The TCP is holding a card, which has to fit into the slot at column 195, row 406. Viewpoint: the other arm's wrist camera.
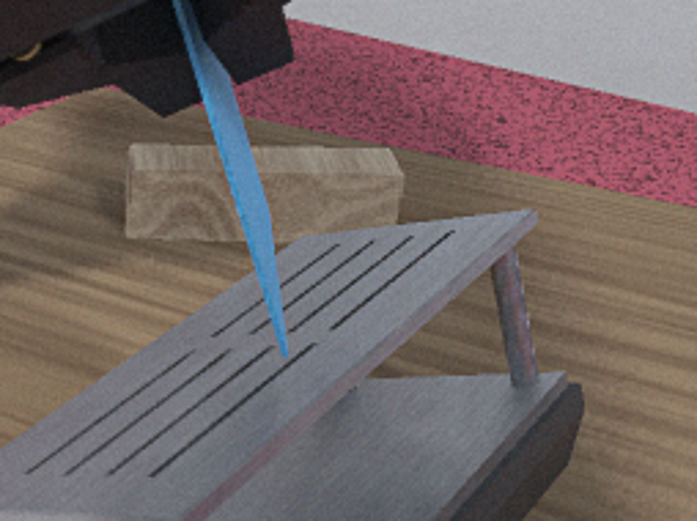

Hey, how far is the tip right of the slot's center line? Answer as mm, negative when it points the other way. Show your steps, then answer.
Tip at [275, 278], slot at [195, 406]
Gap along the axis ≈ 10.4 mm
Pushed straight in, it lands at [288, 333]
Its miss has a component of 107.1 px right
Scale that way ≈ 6.24 px/mm
Offset = 107.1 / 6.24 = 17.2 mm
Answer: 17.2

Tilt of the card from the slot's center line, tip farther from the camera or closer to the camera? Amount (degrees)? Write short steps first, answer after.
If it were straight, the card would be seen about 75° from end-on
It's seen about 62° from end-on
Its tail end leans 75 - 62 = 13° closer to the camera, so its tip points farther from the camera
Answer: 13° farther

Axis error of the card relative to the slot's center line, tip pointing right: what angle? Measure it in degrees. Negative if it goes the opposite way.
4

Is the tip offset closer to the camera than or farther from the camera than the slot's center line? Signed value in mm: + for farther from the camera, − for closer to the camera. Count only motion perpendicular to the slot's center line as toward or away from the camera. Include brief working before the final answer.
Tip at [275, 278], slot at [195, 406]
Gap along the axis ≈ 10.4 mm
Pushed straight in, it lands at [288, 333]
Its miss has a component of 50.5 px farther from the camera
Scale that way ≈ 1.8 px/mm
Offset = 50.5 / 1.8 = 28.1 mm
Answer: 28.1

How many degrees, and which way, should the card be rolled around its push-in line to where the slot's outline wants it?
27° clockwise.

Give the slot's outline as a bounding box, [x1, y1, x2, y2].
[106, 347, 273, 473]

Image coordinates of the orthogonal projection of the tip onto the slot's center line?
[180, 347]
